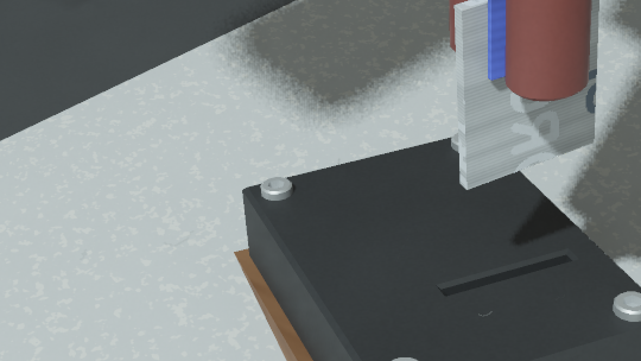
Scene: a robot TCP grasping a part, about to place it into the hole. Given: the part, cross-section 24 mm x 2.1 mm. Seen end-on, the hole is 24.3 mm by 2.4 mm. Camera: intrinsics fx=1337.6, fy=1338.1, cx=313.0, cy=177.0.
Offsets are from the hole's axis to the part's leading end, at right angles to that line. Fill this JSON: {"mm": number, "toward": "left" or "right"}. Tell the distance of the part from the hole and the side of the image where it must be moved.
{"mm": 3.1, "toward": "left"}
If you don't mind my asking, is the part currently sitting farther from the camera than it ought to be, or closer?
closer
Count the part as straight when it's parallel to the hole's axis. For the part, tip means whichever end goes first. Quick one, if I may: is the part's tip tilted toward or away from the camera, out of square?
Away
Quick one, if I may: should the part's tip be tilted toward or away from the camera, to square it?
Toward
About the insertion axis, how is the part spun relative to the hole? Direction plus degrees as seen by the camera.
CCW 5°
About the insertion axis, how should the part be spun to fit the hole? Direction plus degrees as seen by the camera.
CW 5°
